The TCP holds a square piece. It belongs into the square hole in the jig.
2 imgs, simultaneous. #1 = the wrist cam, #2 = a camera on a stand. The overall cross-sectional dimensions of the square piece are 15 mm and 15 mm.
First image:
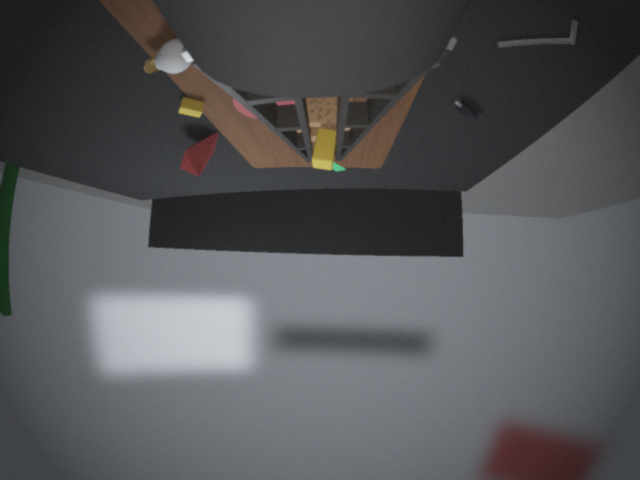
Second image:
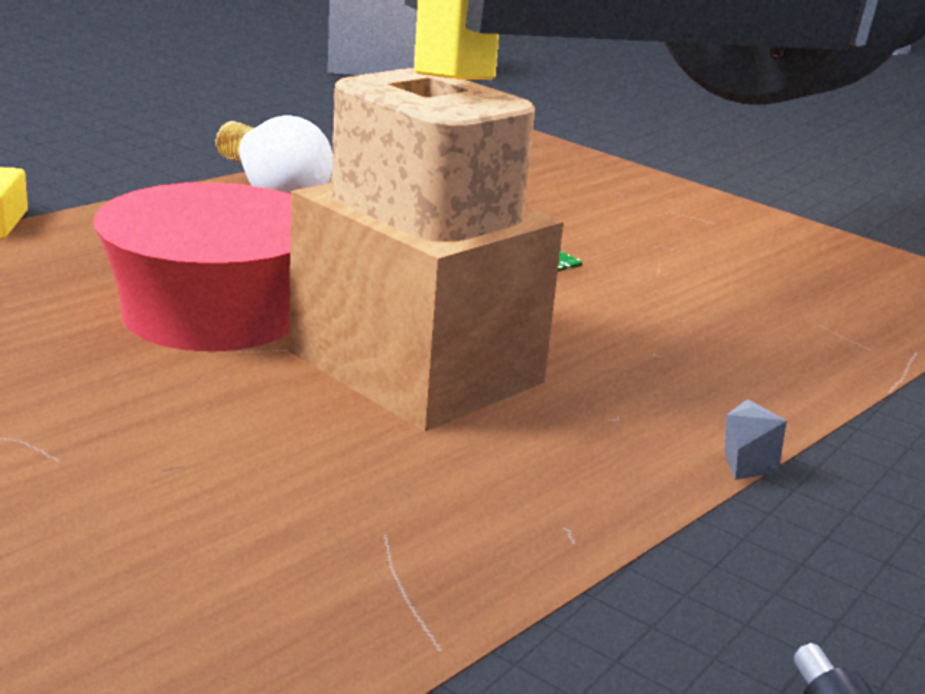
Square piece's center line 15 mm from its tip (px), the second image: [459, 13]
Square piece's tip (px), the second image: [454, 77]
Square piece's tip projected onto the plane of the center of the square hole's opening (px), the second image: [453, 91]
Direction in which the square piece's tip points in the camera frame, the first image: [0.16, -0.97, 0.19]
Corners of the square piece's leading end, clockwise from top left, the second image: [416, 74], [454, 75], [492, 79], [454, 79]
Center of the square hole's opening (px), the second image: [428, 87]
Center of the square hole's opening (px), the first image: [320, 131]

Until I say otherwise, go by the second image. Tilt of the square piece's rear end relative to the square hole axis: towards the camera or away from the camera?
Away

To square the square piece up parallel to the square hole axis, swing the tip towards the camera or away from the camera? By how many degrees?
Away, 10.5 deg
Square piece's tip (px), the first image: [327, 134]
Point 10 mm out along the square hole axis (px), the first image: [319, 142]
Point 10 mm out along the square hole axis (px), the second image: [430, 46]
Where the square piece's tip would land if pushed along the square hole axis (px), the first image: [328, 130]
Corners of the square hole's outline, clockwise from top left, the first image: [309, 126], [329, 127], [329, 136], [310, 135]

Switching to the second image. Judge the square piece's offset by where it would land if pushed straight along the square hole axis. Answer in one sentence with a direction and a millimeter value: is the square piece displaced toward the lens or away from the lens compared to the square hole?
It is displaced 2.6 mm toward the lens.

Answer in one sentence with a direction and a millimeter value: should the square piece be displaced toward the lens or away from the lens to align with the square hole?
It should be displaced 2.6 mm away from the lens.

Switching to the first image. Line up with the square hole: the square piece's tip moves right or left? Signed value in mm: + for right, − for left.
-6.2

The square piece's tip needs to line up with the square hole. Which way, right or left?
Left

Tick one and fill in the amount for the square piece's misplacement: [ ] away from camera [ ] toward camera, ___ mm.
Toward camera, 2.9 mm

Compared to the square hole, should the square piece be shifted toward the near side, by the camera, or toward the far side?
Toward the far side, 2.9 mm.
